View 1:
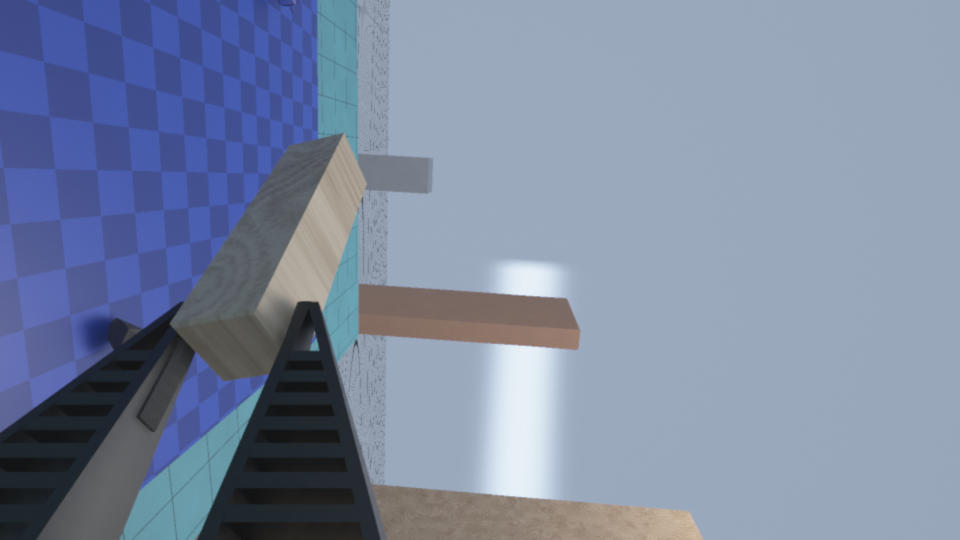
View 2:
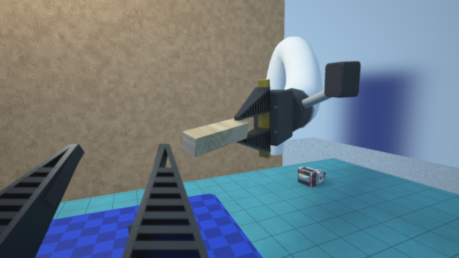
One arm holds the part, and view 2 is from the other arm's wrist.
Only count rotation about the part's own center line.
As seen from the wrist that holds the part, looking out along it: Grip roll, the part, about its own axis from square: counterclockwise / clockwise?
Counterclockwise
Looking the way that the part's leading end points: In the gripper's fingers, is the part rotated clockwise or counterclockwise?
Counterclockwise
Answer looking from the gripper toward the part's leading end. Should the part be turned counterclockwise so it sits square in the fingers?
No
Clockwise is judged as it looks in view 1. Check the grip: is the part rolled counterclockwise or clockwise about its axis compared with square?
Counterclockwise
